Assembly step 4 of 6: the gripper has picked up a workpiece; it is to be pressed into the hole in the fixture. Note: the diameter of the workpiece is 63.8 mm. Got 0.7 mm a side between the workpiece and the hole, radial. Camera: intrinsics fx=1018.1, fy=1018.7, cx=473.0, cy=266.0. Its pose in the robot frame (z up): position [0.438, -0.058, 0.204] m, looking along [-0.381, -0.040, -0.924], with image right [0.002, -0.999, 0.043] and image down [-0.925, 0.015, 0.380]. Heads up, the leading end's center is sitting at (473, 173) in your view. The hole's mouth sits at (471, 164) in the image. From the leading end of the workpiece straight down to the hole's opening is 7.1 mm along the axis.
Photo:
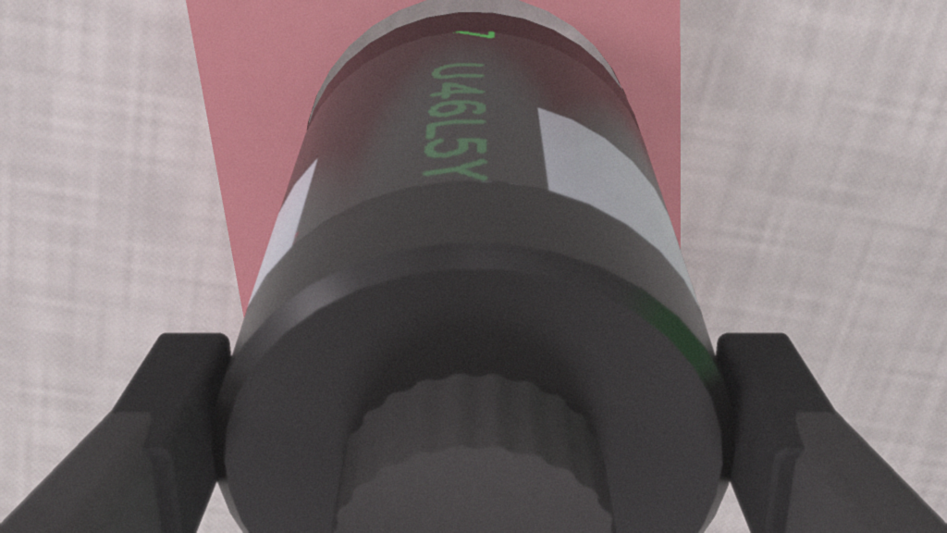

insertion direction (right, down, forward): [-0.04, -0.38, 0.92]

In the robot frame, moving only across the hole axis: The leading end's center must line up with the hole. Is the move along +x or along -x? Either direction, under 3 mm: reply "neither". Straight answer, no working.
neither
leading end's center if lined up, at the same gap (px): (473, 175)

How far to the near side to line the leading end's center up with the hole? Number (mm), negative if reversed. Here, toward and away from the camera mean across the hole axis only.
-0.3
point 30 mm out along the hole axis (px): (479, 216)

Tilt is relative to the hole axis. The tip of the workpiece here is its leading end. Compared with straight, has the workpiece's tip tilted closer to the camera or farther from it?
Closer to the camera.

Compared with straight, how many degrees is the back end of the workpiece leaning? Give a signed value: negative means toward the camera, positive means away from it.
+9.1°
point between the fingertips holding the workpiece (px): (473, 383)
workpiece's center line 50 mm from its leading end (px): (473, 327)

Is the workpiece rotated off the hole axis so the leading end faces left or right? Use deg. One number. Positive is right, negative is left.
3.7

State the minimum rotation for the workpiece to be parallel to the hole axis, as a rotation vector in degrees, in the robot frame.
[2, 10, 0]
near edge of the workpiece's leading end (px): (449, 21)

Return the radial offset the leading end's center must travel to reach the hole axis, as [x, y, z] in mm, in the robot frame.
[-0.3, 0.0, 0.0]
